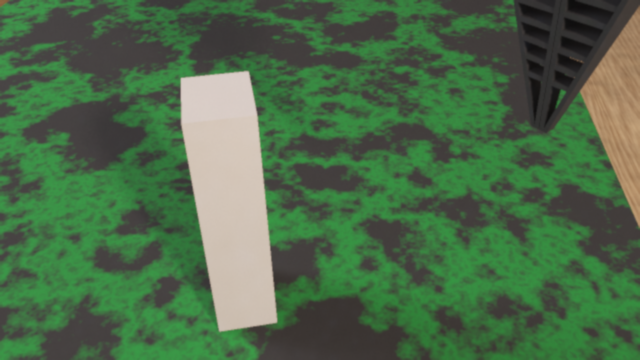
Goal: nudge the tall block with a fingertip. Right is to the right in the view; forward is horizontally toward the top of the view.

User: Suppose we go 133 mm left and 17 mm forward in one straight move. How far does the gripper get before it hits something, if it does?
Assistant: About 107 mm
